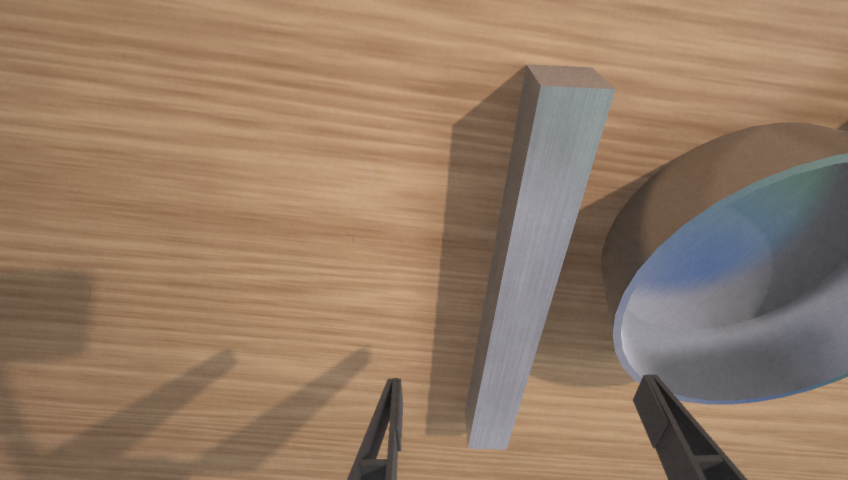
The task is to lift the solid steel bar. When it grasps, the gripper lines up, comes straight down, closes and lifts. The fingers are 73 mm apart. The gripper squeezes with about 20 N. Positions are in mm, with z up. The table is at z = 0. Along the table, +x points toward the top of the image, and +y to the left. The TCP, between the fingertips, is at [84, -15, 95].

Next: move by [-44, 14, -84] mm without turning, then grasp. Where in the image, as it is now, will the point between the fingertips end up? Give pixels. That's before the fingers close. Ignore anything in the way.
[453, 299]

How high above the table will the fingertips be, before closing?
10 mm

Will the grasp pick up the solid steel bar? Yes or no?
No
